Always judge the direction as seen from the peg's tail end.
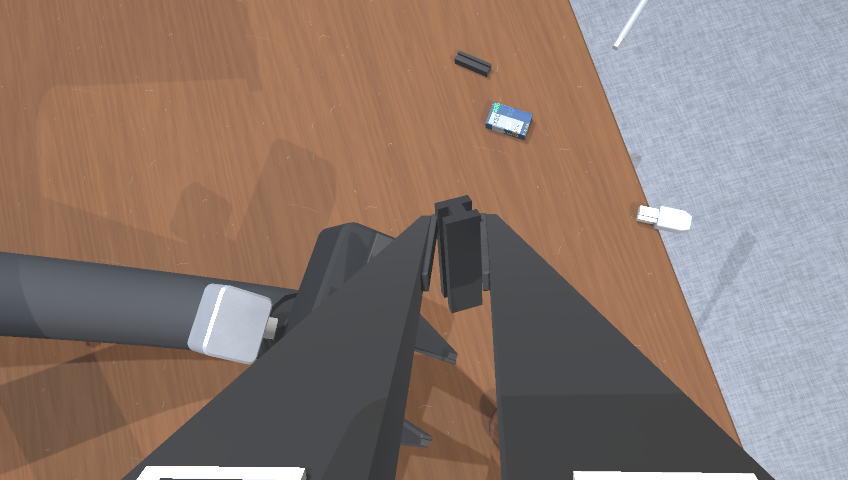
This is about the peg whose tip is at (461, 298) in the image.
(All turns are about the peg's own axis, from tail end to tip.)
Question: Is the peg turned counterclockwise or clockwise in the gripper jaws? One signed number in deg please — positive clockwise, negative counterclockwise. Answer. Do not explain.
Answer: -20
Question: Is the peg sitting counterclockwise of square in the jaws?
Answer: yes
